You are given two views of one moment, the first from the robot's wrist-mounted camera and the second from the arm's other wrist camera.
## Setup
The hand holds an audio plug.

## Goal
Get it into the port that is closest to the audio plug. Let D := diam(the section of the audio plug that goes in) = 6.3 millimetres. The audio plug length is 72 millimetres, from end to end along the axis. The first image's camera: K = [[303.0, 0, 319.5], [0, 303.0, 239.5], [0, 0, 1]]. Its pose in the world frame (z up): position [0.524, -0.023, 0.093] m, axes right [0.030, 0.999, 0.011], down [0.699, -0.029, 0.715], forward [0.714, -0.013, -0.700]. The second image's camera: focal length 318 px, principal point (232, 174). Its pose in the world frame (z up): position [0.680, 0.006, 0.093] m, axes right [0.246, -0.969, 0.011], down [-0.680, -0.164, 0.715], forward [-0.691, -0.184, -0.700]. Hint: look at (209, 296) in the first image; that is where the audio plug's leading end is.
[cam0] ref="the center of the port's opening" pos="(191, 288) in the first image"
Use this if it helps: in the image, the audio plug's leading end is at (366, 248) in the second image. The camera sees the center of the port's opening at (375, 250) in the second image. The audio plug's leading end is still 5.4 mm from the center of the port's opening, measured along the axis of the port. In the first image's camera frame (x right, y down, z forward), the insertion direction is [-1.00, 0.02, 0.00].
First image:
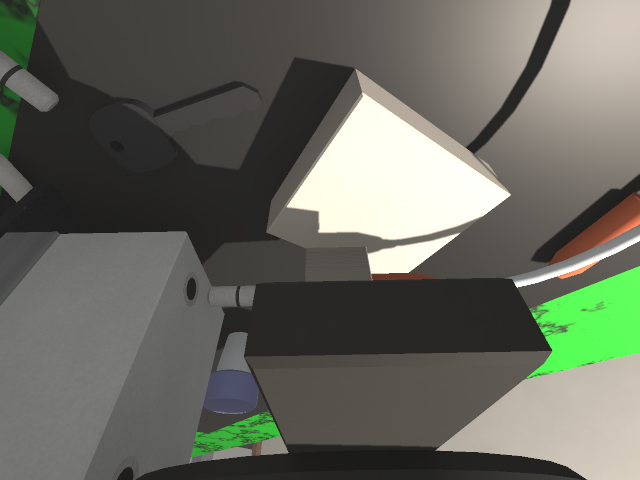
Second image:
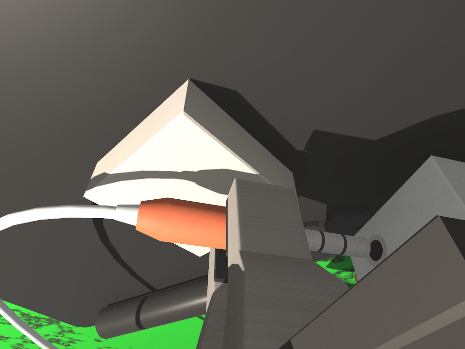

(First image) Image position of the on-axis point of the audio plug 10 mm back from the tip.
(241, 296)

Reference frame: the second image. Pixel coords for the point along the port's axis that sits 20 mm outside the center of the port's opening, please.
(321, 242)

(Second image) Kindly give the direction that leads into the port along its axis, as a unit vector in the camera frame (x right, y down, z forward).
[0.97, 0.17, 0.19]

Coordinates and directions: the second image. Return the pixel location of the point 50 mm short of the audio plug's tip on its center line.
(215, 226)

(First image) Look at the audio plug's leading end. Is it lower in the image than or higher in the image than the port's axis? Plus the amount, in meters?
Lower, 0.0025 m

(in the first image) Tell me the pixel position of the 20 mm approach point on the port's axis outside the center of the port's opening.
(255, 287)

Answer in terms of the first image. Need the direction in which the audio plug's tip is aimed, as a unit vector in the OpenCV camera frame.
[-1.00, 0.02, 0.01]

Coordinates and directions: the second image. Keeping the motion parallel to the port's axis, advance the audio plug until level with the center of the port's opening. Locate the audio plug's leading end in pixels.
(381, 250)

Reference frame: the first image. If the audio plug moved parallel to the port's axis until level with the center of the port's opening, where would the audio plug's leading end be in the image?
(192, 297)

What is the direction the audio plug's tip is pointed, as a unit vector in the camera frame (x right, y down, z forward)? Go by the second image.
[0.97, 0.17, 0.19]
